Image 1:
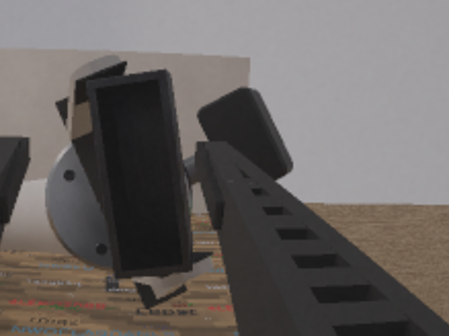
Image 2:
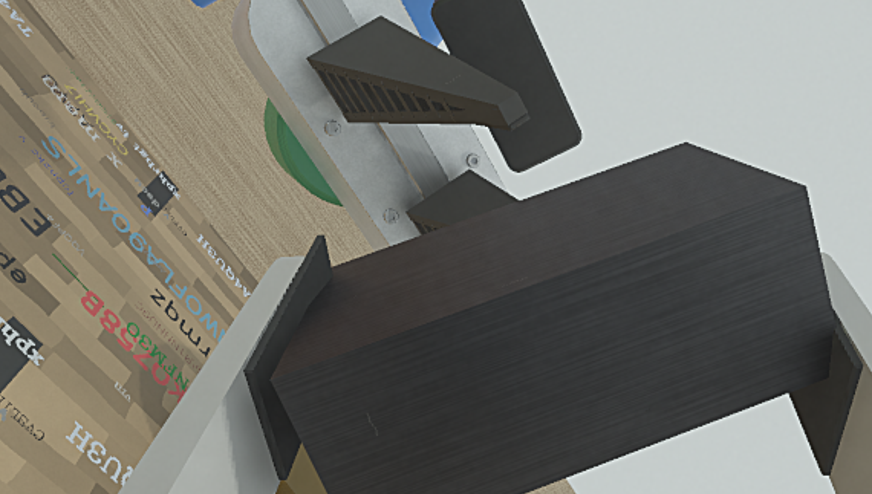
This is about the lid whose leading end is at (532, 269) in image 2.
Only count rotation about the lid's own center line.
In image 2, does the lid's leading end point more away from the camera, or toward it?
away

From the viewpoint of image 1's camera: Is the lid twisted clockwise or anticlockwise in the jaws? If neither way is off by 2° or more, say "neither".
clockwise
